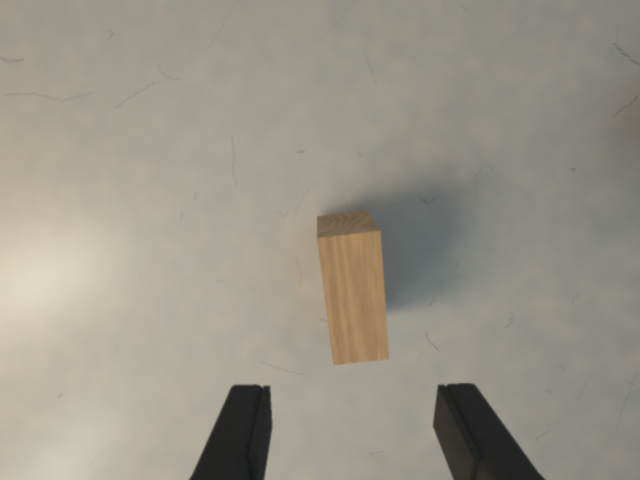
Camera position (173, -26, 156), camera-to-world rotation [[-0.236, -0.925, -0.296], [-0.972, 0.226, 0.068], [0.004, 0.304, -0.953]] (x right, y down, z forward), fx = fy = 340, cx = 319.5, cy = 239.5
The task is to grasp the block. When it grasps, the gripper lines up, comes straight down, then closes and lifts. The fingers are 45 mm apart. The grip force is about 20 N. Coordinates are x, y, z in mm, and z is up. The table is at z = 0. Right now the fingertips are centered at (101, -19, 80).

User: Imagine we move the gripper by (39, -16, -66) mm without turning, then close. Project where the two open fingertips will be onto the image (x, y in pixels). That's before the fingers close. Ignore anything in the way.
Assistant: (302, 206) and (408, 205)

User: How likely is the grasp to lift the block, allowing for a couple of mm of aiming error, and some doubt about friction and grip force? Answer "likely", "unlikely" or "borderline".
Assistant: borderline
